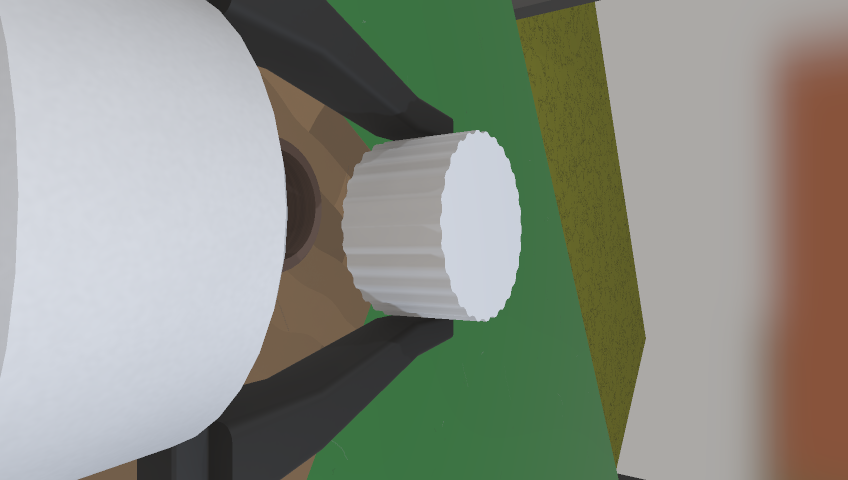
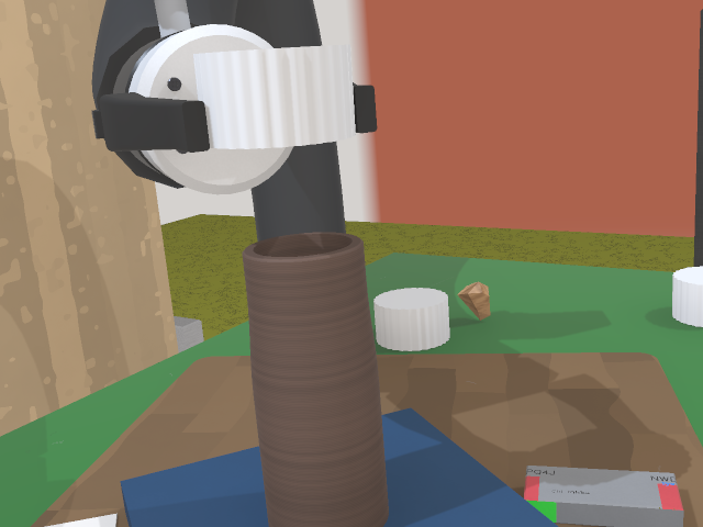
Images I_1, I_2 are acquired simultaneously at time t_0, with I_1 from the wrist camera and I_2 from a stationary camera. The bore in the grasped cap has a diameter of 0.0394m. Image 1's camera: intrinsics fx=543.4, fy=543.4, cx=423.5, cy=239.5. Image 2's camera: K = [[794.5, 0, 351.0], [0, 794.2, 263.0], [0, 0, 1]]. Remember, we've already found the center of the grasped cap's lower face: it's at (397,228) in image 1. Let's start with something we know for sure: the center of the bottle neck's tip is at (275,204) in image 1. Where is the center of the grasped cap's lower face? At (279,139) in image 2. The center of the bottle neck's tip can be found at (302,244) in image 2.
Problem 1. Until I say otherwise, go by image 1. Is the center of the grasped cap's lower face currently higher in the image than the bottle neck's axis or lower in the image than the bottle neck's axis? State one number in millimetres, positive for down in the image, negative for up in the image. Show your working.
Leading end at (397,228), bottle neck at (275,204)
Gap along the axis ≈ 34.8 mm
Pushed straight on, it lands at (300,230)
Its miss has a component of 26.1 px down in the image
Scale that way ≈ 3.48 px/mm
Offset = 26.1 / 3.48 = 7.5 mm
Final answer: 7.5
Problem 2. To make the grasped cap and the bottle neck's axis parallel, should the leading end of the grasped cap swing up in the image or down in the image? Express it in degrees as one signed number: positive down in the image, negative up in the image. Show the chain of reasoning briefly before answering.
Leading end at (397,228)
20 mm back along its center line: (465,226)
If it were straight, that would be at (465,227)
The difference has a component of 1.0 px up in the image
At about 4.15 px/mm, that's 1.0 / 4.15 = 0.2 mm
Its tail end leans asin(0.2 / 20) = 1° that way, so its leading end points down in the image
Final answer: -1
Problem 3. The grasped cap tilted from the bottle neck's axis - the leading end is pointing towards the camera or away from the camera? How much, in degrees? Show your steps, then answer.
Leading end at (397,228)
20 mm back along its center line: (465,226)
If it were straight, that would be at (465,227)
The difference has a component of 0.8 px away from the camera
At about 1.97 px/mm, that's 0.8 / 1.97 = 0.4 mm
Its tail end leans asin(0.4 / 20) = 1° that way, so its leading end points towards the camera
Final answer: towards, 1 degree
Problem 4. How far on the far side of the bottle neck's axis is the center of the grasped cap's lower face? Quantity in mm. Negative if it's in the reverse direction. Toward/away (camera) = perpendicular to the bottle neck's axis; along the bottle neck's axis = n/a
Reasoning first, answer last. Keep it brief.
Image 1: leading end at (397,228), bottle neck at (275,204)
Image 2: leading end at (279,139), bottle neck at (302,244)
Let g be the gap along the axis, d the offset away from image 1's camera, and s the offset downward in image 1
s ≈ 7.5 mm
In image 1 it looks 30.1 mm out along the axis: 0.67 g + 0.74 d - 0.03 s = 30.1
In image 2 it looks 31.6 mm out along the axis: 0.98 g - 0.2 d - 0.08 s = 31.6
Solving: g = 34.8 mm, d = 9.5 mm
Final answer: 9.5
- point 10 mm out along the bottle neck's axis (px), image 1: (301,203)
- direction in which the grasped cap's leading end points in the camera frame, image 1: [-0.85, 0.01, 0.52]
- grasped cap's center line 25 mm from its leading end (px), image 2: (272,51)
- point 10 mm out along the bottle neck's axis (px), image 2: (299,214)
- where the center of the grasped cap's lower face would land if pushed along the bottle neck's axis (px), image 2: (291,253)
